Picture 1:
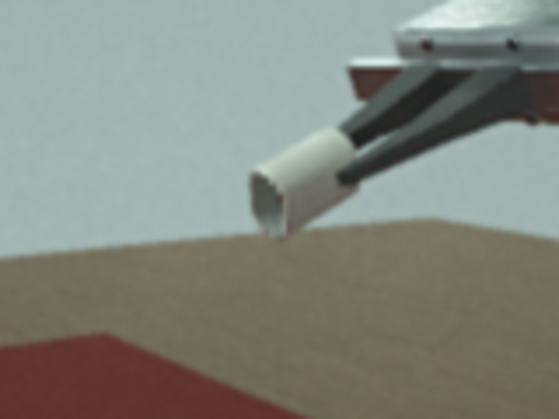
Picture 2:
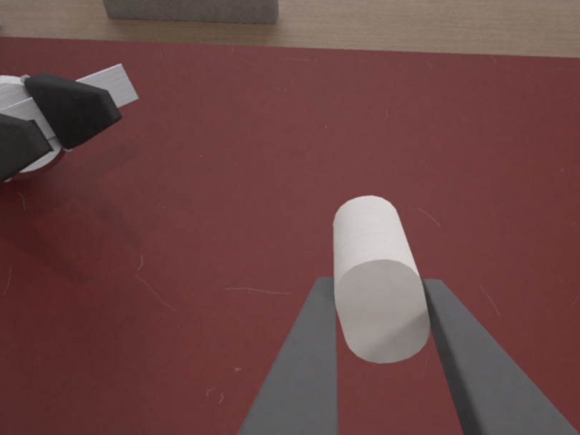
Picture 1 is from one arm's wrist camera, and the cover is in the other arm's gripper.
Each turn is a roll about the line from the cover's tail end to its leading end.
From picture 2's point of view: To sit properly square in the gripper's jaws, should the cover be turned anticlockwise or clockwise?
Clockwise

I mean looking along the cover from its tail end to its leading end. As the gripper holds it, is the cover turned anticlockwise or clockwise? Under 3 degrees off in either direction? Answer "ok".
Anticlockwise

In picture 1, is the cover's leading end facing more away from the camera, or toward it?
Toward

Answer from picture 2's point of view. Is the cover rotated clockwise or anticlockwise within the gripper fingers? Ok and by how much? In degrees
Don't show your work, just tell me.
15.0 degrees anticlockwise
